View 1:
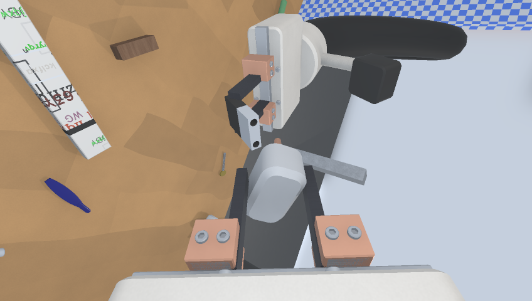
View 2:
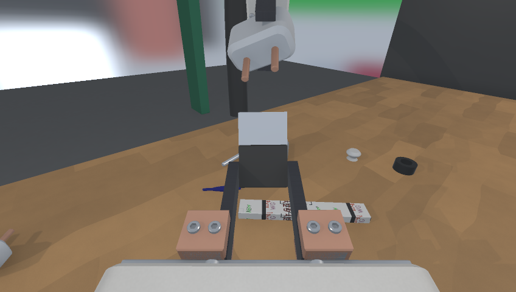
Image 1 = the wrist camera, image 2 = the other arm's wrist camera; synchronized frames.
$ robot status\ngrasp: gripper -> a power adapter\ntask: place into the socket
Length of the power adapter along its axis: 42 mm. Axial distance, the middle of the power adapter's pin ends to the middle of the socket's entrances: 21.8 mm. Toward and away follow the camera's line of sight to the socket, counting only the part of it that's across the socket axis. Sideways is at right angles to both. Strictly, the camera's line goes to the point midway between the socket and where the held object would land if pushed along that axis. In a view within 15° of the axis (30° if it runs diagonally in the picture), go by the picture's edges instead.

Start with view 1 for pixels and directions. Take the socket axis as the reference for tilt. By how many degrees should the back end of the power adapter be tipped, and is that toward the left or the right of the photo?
24°, toward the right.
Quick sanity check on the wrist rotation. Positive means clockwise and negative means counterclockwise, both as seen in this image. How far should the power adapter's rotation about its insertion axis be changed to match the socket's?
-25°
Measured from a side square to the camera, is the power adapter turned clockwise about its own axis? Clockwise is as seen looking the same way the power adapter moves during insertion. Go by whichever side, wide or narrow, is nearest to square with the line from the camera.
Yes
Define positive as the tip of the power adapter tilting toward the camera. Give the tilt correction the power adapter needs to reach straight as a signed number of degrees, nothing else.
18
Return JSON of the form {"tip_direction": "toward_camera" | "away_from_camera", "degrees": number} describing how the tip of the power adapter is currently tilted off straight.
{"tip_direction": "away_from_camera", "degrees": 18}
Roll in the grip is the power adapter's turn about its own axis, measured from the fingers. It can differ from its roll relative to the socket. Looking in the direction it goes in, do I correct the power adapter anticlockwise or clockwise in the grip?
anticlockwise
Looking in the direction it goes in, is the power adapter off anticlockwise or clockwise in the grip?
clockwise
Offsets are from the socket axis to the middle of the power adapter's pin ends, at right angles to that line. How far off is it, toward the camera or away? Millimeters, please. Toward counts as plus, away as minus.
-2 mm
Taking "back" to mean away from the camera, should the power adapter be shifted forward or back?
forward
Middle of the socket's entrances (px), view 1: [255, 133]
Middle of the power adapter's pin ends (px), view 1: [271, 151]
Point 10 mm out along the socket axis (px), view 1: [261, 140]
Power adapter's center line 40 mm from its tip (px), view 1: [273, 199]
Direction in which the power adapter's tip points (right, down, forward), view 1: [0.00, -0.61, 0.80]
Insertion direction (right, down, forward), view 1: [-0.50, -0.53, 0.68]
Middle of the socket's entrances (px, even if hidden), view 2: [262, 113]
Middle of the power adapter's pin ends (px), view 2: [259, 74]
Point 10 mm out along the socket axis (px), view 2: [262, 95]
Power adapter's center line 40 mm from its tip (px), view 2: [261, 31]
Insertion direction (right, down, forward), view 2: [0.01, 1.00, 0.02]
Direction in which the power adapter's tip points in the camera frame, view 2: [-0.05, 0.88, -0.48]
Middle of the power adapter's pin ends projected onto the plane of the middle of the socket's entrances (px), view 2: [259, 112]
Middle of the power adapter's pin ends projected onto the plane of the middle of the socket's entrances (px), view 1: [256, 135]
